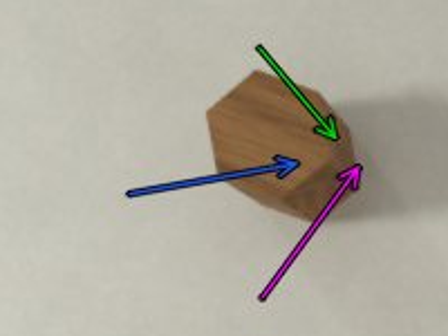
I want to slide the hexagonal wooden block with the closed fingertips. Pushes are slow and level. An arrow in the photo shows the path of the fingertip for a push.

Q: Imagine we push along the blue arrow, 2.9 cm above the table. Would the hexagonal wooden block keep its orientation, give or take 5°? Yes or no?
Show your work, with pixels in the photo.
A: The push goes from [129, 194] to [295, 164].
In the photo, it goes mostly right.
The center of mass is at [287, 151]. Projected to the push's height, it's at [282, 147].
The push's line passes below the center of mass.
Pushing right, below the center of mass, turns it counterclockwise.
Answer: No
